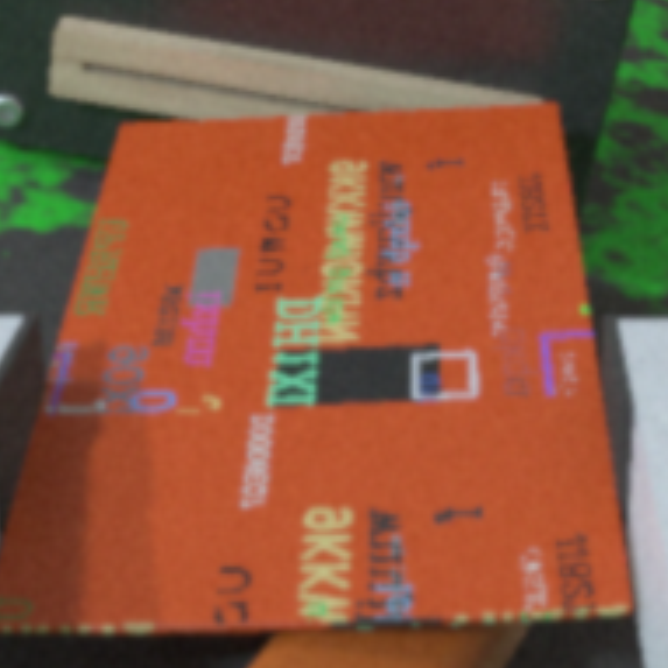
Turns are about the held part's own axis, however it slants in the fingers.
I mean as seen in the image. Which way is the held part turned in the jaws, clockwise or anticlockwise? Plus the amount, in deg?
2 deg anticlockwise
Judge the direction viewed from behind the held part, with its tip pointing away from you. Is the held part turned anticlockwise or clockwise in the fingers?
anticlockwise
